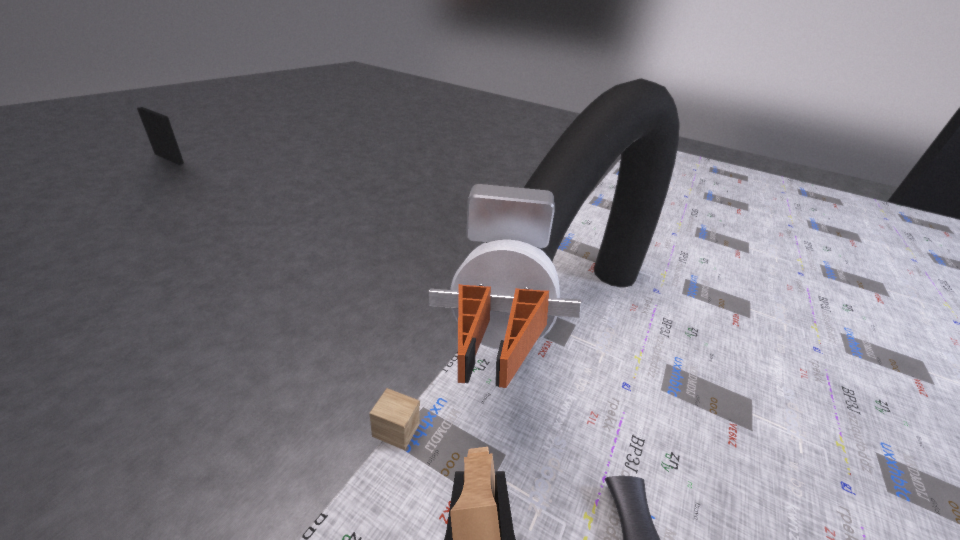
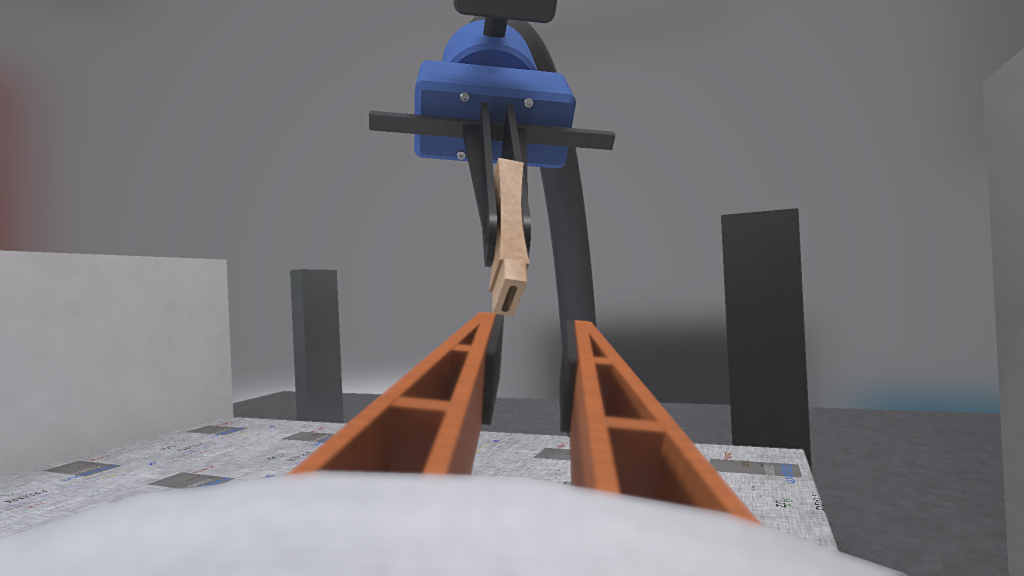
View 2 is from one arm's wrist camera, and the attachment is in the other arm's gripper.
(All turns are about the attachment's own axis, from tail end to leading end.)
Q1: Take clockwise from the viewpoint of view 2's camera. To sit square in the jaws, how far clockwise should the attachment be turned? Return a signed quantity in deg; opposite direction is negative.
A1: -7

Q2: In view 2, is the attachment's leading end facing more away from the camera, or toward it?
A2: Toward

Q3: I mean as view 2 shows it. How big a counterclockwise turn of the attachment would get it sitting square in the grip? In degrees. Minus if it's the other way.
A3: 7
